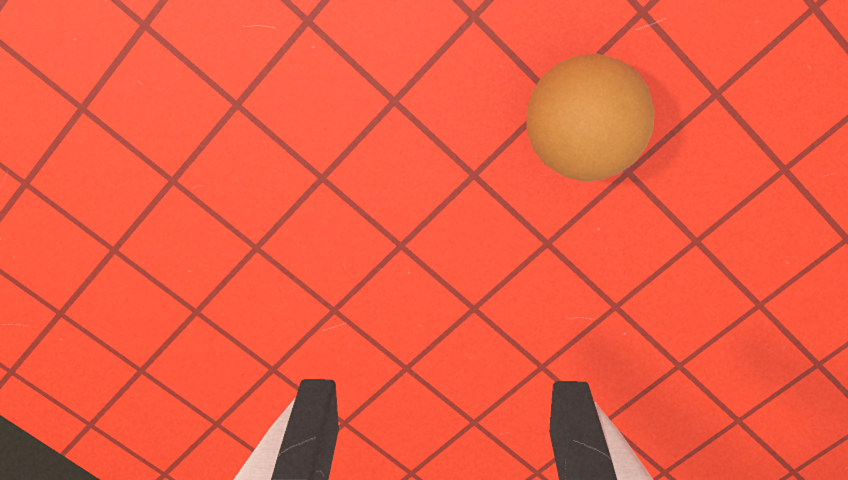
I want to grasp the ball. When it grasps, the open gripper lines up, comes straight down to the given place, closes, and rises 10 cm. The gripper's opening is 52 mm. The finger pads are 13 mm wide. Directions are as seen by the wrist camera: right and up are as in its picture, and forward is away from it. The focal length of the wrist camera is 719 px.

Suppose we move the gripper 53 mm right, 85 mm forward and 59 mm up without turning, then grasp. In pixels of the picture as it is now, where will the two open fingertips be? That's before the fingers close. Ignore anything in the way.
[511, 189] and [656, 189]

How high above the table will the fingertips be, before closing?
55 mm

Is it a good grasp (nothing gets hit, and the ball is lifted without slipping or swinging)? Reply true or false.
false

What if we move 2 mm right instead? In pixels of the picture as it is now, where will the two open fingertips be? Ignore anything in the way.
[344, 403] and [558, 405]

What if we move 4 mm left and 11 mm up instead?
[320, 360] and [533, 362]
